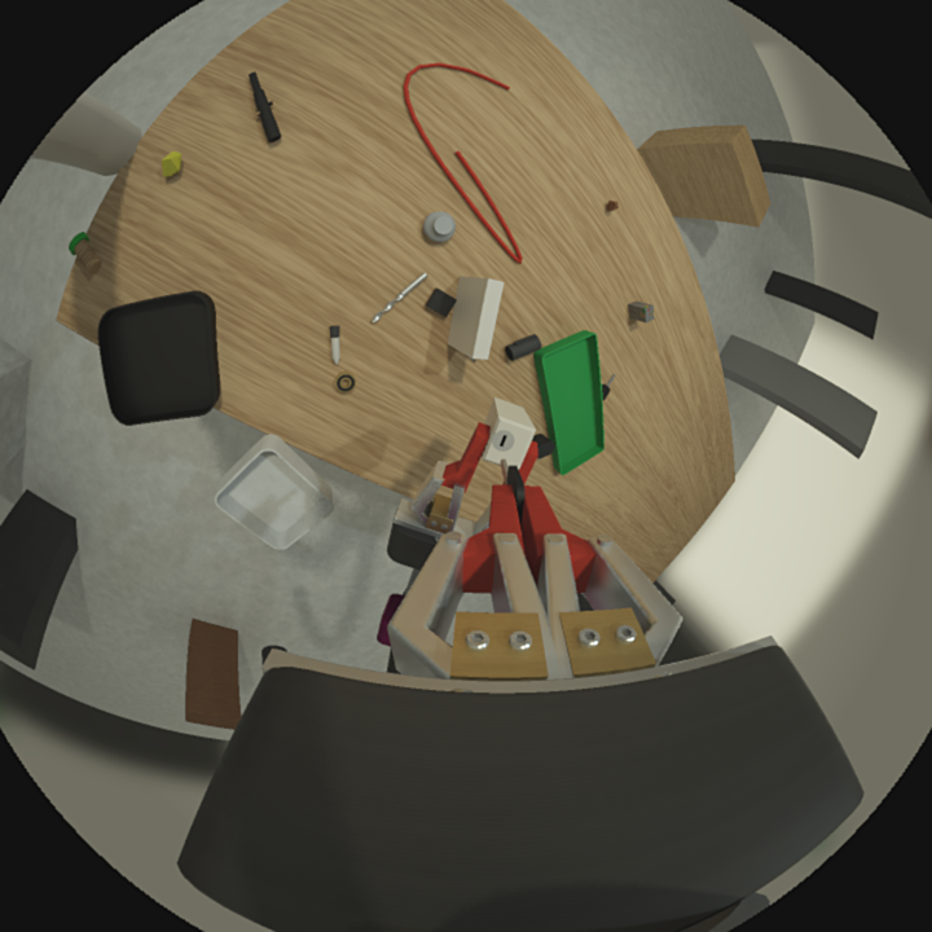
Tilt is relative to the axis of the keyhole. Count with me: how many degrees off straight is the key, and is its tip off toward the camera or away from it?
5 degrees, toward the camera.
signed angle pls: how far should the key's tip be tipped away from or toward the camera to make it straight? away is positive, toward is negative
+5°
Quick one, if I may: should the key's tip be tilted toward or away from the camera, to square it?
Away
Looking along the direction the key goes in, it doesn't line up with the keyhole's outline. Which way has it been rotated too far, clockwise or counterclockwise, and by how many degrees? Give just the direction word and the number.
counterclockwise 18
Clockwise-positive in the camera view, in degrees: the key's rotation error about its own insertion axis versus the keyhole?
-18°
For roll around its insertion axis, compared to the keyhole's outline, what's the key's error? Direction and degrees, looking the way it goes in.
Counterclockwise 18°
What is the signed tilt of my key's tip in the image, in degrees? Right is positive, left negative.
-4°
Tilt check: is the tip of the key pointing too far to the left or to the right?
left
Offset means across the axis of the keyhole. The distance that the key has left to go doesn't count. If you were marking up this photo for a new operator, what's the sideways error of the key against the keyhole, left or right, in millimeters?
Left, 2.6 mm
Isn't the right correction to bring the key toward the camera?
Yes
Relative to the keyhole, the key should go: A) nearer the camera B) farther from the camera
A
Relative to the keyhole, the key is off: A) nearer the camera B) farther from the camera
B
